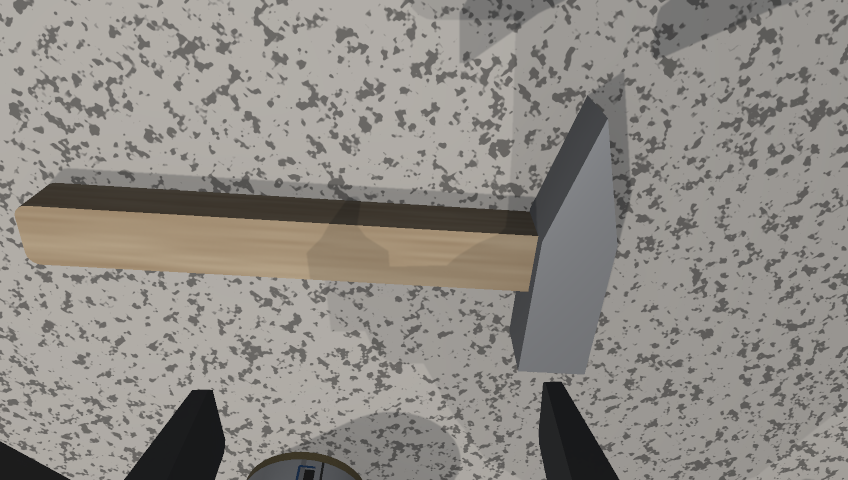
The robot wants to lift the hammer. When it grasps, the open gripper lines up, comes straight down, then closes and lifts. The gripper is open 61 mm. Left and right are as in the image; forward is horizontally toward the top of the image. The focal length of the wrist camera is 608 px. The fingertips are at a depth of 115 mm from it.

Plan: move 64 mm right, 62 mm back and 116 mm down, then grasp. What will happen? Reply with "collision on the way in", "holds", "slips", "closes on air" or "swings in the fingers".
holds
